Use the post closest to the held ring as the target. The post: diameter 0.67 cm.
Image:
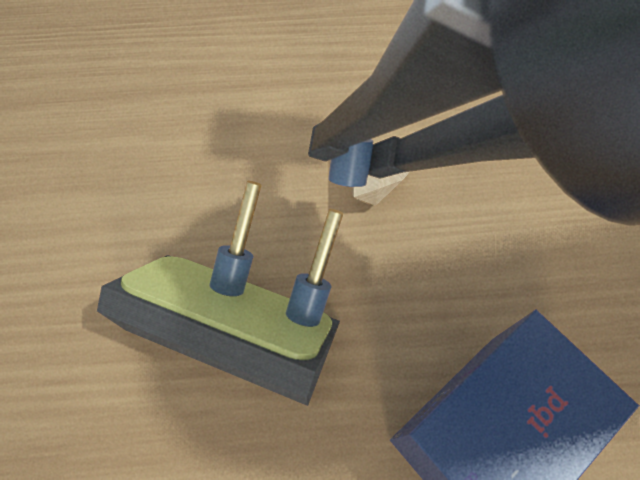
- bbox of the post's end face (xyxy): [328, 208, 343, 214]
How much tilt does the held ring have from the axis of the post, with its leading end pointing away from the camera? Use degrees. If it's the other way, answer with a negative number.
+4.8
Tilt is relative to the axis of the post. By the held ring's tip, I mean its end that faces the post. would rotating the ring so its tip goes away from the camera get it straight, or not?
no
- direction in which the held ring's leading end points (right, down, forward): [-0.12, 0.93, 0.33]
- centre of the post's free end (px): x=336, y=211
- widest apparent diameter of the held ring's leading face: 39 px
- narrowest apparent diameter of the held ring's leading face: 9 px
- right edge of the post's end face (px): x=343, y=213
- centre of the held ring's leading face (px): x=347, y=182
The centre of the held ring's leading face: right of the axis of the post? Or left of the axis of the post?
right
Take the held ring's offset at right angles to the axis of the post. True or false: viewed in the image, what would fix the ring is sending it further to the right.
False
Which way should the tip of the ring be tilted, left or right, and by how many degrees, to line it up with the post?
Left, 9.1 degrees
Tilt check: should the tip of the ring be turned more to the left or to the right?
left
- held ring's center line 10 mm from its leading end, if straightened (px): x=354, y=159
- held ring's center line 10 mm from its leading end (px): x=350, y=159
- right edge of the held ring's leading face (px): x=366, y=184
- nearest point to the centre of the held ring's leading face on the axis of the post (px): x=345, y=181
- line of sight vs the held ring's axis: 76.9°
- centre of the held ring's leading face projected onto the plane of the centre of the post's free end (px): x=337, y=211
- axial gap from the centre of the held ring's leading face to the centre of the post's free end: 13.7 mm
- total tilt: 10.3°
